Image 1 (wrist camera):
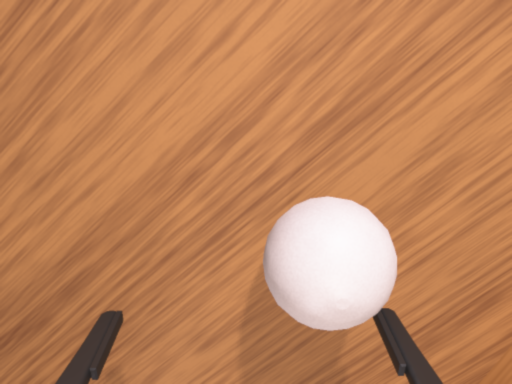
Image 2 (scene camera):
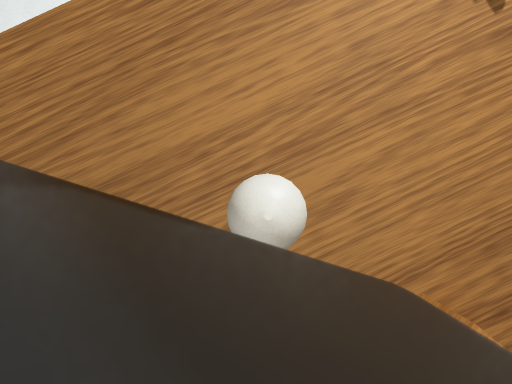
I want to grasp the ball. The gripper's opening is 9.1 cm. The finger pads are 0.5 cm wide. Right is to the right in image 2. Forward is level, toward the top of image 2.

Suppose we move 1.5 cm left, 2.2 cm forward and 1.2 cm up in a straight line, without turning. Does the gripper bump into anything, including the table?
Yes.
